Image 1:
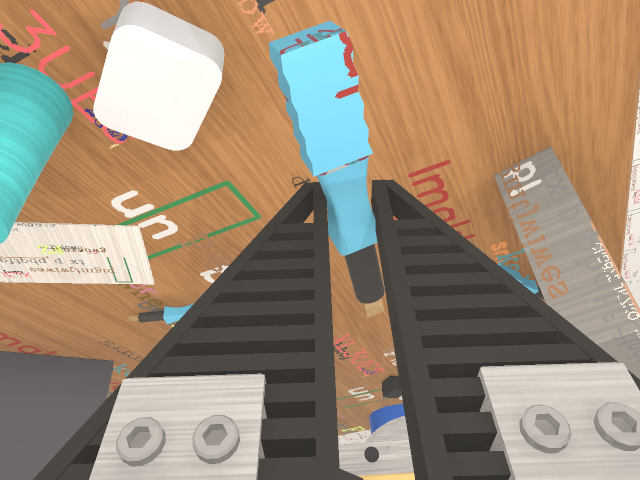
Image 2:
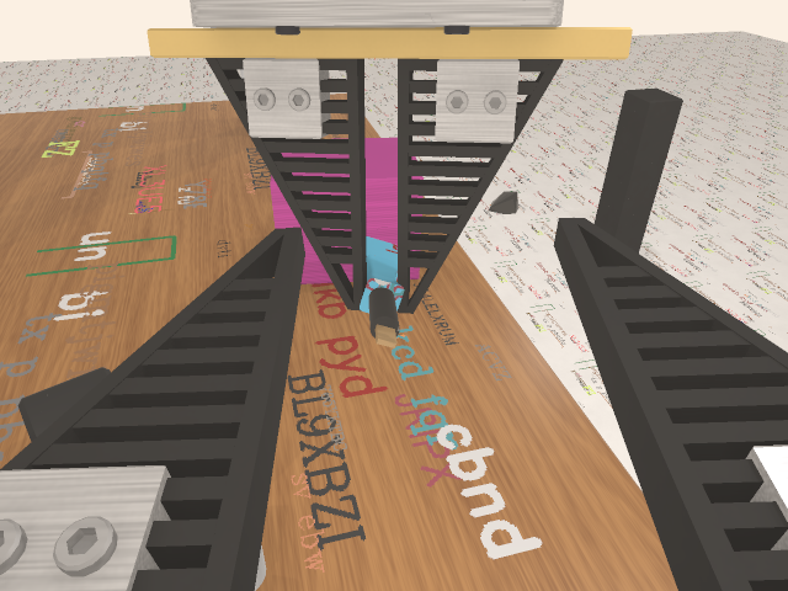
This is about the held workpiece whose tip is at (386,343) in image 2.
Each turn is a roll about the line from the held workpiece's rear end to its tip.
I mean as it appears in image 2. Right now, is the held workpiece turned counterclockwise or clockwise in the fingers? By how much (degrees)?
Clockwise, 18°
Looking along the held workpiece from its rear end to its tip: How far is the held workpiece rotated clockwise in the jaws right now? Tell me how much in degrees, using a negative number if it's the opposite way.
-18
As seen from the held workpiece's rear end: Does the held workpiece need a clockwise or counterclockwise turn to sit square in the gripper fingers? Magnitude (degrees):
Clockwise, 18°
